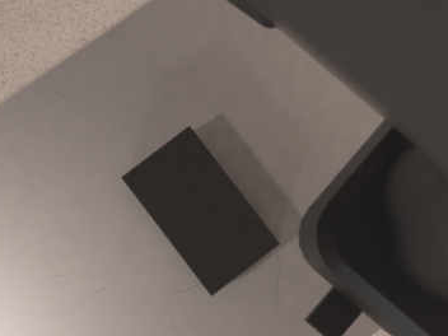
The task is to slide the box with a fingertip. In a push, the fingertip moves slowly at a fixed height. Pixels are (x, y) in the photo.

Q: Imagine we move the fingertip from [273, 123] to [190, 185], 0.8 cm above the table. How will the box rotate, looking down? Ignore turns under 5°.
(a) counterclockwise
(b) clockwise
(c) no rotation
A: a
